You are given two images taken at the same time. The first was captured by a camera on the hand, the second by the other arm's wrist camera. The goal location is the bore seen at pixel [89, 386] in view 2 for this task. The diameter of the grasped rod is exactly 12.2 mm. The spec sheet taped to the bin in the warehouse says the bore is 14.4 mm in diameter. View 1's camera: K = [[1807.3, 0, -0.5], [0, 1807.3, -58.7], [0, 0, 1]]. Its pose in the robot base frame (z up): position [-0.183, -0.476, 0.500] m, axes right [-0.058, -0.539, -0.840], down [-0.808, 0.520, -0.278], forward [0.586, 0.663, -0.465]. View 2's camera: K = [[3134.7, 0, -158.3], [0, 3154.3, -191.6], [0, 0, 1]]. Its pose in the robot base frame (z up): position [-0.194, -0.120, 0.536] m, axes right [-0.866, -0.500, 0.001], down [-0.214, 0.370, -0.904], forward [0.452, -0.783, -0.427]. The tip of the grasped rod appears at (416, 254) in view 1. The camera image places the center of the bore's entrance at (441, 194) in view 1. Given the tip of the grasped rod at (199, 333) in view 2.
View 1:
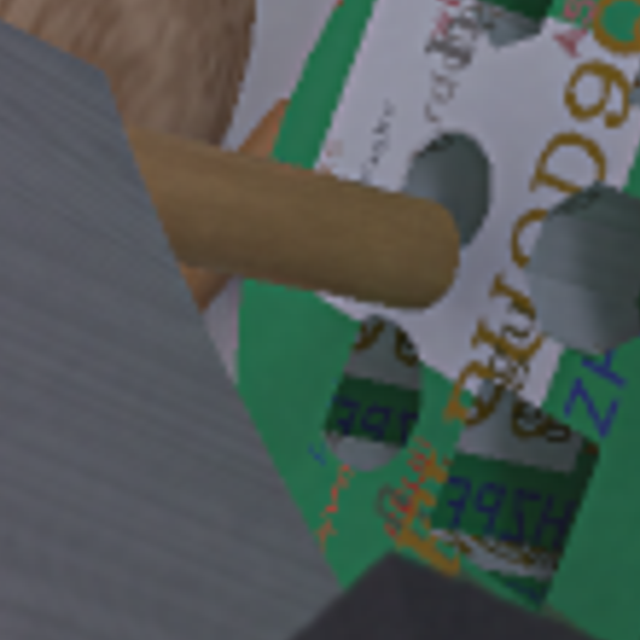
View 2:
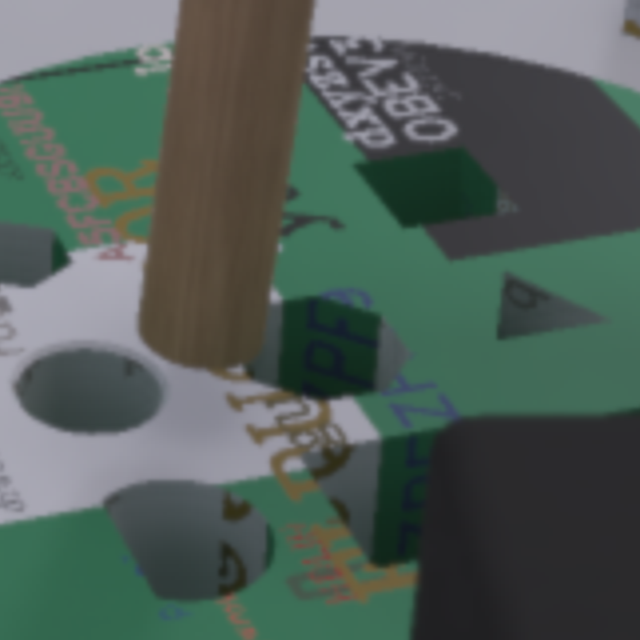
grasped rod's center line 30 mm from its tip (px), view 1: (206, 206)
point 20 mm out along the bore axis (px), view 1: (307, 154)
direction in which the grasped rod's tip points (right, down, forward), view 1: [0.81, 0.25, 0.53]
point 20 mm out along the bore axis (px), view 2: (96, 212)
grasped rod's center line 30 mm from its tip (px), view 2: (239, 59)
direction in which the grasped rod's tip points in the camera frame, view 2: [-0.07, 0.90, 0.42]
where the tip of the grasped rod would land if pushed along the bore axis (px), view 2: (195, 407)
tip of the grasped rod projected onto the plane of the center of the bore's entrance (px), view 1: (473, 270)
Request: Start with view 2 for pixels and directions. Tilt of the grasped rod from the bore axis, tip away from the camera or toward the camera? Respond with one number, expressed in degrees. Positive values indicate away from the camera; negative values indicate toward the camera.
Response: -1
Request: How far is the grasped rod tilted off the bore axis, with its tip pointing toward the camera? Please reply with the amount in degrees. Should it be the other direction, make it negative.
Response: 1
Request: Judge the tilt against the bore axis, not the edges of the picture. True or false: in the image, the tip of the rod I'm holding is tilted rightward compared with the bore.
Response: False
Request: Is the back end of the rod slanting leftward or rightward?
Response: It slants rightward.
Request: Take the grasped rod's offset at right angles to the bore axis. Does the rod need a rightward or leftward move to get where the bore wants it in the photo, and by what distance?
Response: Leftward, 10.4 mm
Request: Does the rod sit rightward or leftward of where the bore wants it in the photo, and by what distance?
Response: Rightward, 10.4 mm
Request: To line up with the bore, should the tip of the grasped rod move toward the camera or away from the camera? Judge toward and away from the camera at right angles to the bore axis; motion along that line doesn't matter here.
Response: away
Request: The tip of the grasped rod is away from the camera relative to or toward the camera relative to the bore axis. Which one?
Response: toward
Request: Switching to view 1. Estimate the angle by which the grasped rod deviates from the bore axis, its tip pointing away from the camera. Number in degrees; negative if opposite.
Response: 4
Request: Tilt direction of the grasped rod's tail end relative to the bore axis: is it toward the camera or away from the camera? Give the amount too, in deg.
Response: toward, 4°
